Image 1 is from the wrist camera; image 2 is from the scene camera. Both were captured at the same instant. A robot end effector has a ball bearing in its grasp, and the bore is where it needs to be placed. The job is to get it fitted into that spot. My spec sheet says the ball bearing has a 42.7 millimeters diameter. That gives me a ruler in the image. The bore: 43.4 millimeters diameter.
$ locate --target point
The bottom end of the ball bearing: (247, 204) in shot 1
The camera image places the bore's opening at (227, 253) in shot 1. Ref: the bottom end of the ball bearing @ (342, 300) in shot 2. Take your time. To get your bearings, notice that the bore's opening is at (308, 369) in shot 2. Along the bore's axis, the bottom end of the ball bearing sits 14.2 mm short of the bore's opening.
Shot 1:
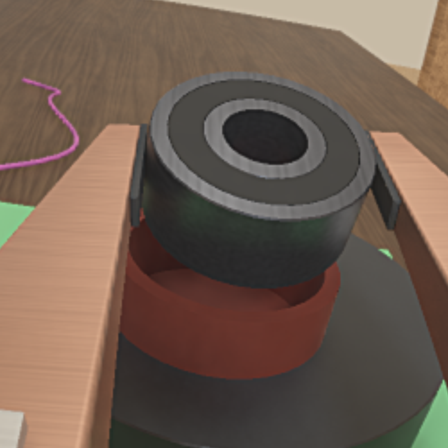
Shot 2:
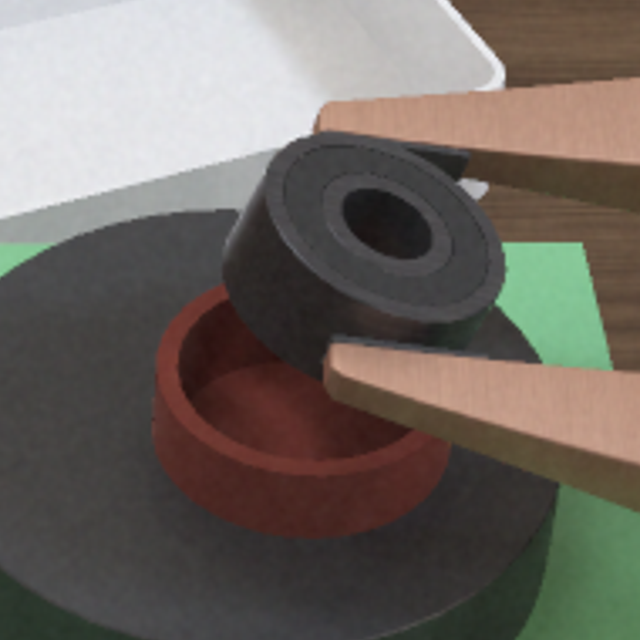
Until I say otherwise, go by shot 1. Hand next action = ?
Swing the ball bearing's top 19° farther from the camera, pivoting on its lower end. Move the ball bearing 2 mm left and 4 mm farther from the camera. Then guide it straight in.

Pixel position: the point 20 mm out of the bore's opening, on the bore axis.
(245, 169)

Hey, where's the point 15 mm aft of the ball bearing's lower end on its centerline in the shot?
(262, 147)

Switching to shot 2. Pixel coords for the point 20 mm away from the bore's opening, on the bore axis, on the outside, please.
(318, 277)

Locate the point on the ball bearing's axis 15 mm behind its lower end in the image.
(379, 236)

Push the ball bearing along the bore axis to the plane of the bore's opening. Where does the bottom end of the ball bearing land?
(335, 365)

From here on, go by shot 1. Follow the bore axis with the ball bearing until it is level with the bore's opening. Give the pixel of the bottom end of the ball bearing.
(234, 264)

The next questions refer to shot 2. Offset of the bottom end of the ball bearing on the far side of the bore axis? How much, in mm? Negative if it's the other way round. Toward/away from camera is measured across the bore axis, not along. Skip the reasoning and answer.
2

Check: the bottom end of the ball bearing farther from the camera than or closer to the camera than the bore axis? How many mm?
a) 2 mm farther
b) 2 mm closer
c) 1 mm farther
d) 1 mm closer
a

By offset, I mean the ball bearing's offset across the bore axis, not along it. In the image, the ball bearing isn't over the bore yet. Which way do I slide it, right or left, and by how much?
Left, 4 mm

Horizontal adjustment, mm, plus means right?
-4 mm

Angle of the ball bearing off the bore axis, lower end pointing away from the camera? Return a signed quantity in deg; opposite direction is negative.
-1
